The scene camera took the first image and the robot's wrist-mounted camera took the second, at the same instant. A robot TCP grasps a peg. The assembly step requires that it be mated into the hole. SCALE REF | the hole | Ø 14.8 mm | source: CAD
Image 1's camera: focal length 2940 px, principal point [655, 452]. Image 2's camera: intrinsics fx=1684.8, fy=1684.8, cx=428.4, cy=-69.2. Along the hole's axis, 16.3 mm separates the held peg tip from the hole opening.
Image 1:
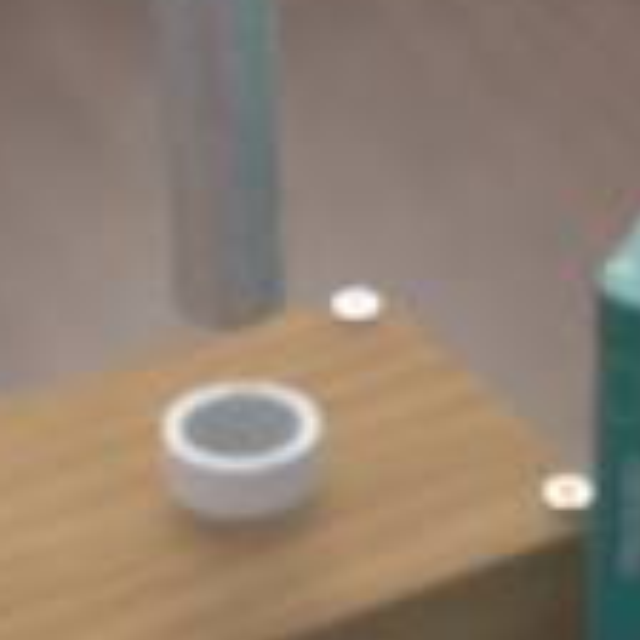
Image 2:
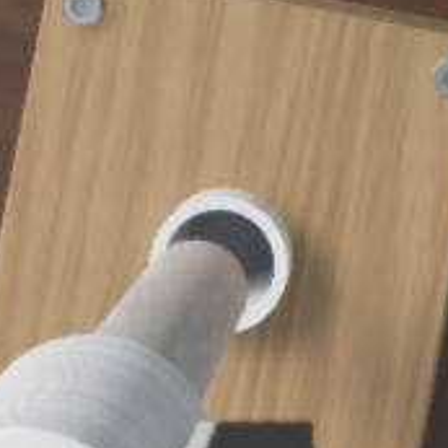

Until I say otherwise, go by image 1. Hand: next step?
It's lined up and straight, so slide it straight in.
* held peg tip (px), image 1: [231, 304]
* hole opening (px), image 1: [241, 425]
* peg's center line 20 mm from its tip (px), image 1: [222, 151]
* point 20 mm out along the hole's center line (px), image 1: [233, 279]
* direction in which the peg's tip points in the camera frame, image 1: [-0.03, 0.83, 0.56]
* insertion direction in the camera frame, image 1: [-0.03, 0.83, 0.55]
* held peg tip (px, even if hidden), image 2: [196, 291]
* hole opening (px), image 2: [218, 265]
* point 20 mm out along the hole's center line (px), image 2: [198, 298]
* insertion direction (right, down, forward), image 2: [0.00, 0.00, 1.00]
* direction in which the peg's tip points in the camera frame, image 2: [0.00, 0.00, 1.00]
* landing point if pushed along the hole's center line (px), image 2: [213, 265]
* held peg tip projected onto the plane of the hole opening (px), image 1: [237, 422]
